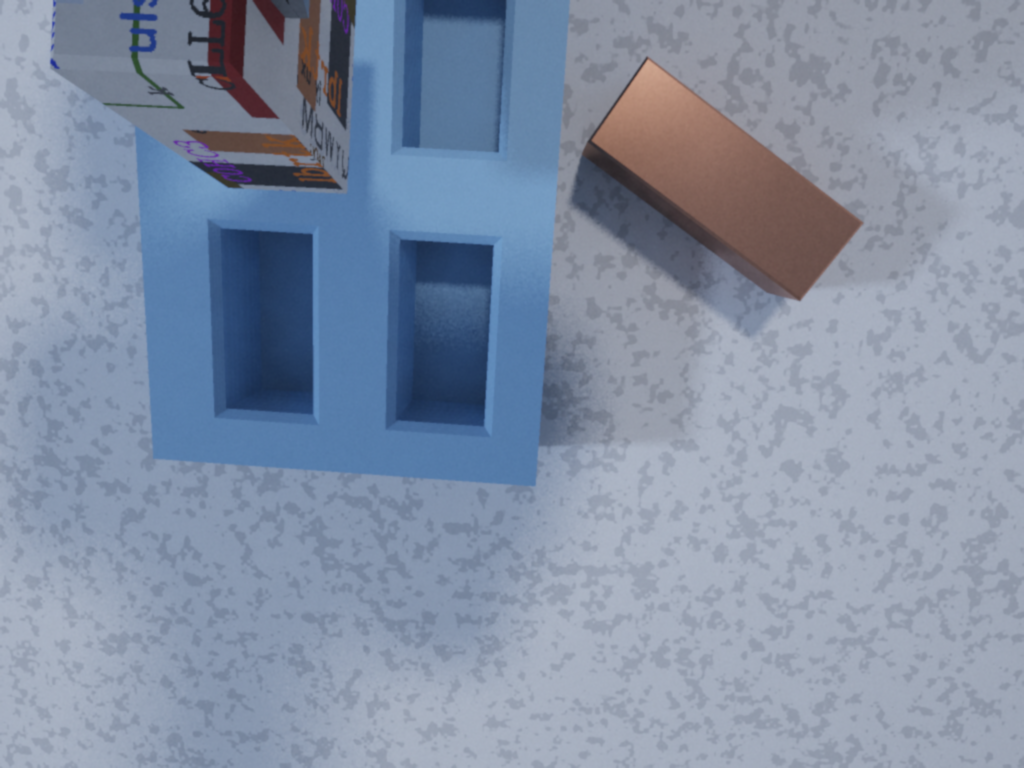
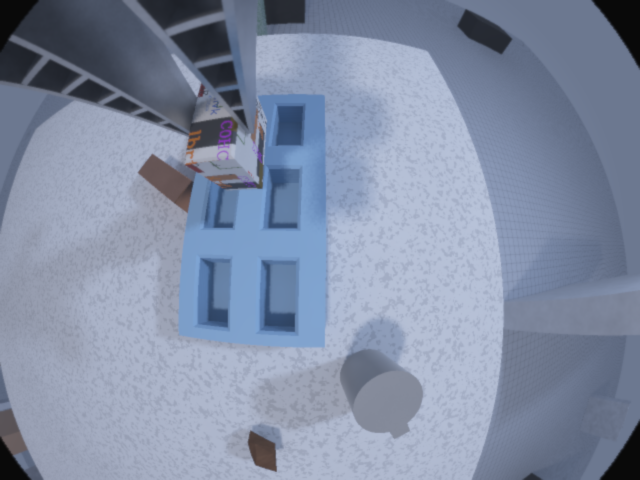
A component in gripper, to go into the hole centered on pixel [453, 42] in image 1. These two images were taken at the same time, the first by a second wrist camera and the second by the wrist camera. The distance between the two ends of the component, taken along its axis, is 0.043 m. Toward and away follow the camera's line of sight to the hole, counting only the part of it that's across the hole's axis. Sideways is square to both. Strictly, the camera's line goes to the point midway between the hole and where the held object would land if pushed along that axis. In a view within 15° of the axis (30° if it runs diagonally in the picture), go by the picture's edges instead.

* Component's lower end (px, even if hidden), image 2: (247, 154)
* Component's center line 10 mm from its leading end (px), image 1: (273, 41)
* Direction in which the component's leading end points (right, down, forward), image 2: [0.00, 0.00, 1.00]
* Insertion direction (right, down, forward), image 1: [0.04, -0.21, 0.98]
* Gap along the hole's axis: 25.4 mm
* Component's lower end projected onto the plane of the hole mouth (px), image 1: (342, 103)
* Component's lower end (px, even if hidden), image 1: (295, 73)
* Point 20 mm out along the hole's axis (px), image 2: (208, 181)
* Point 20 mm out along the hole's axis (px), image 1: (436, 7)
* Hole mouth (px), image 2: (221, 196)
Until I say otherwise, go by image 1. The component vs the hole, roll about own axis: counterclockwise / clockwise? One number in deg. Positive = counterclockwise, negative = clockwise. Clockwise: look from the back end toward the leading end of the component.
1
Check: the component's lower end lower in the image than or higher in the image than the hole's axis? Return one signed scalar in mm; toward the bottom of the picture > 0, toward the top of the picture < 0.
10.8
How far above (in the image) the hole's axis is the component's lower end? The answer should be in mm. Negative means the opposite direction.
-10.8
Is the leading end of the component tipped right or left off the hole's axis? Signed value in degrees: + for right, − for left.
-2
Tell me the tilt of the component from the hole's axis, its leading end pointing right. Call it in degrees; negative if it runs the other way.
-2
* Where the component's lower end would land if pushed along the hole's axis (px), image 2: (256, 177)
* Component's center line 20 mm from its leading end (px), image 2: (234, 137)
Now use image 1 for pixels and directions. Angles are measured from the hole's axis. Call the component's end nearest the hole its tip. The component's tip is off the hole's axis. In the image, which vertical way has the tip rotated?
Down
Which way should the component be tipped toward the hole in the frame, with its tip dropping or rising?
rising
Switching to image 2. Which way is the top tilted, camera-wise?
Toward the camera.
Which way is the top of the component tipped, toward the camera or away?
toward
